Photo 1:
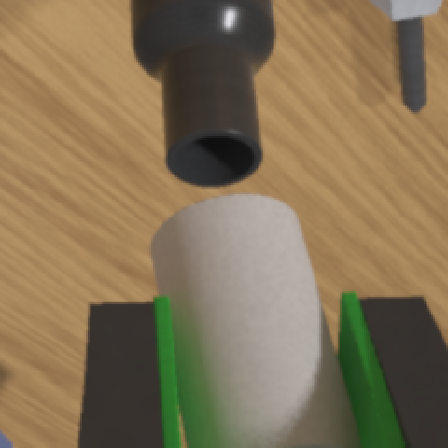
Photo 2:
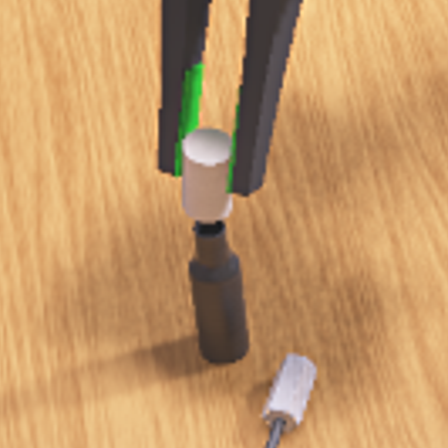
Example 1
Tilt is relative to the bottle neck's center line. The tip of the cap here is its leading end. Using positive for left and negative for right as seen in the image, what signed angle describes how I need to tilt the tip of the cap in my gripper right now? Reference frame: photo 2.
-5.7°
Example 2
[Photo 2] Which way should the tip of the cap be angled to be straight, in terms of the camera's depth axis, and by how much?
Toward the camera, 3.8°
